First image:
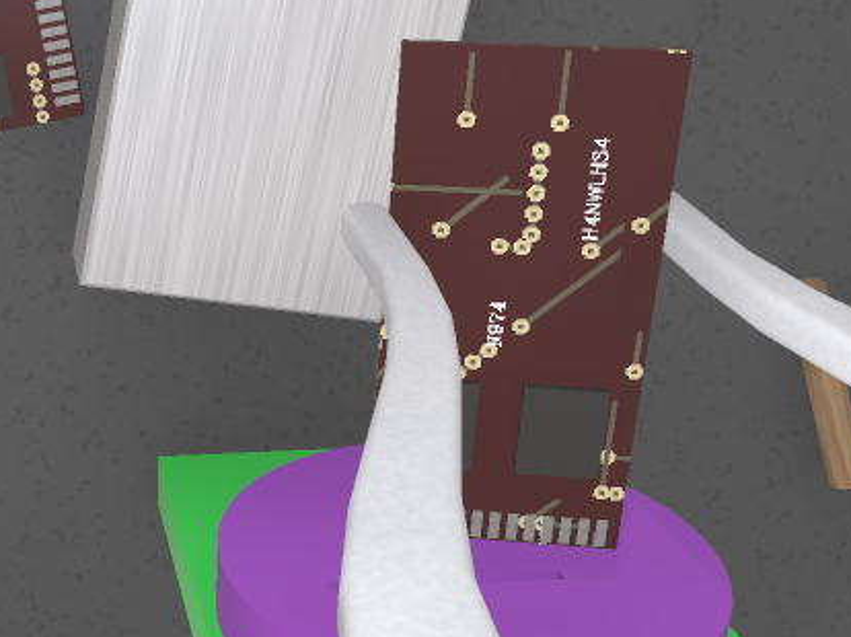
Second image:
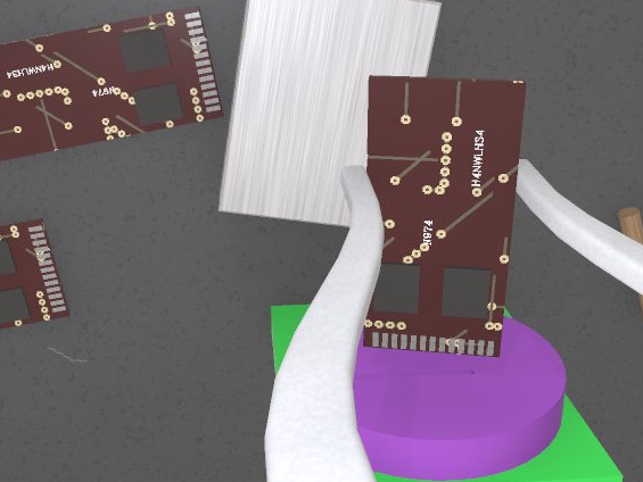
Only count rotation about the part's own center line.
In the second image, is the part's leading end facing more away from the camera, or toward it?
away

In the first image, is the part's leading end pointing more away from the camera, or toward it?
away

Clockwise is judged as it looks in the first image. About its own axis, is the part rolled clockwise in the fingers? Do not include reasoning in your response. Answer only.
yes
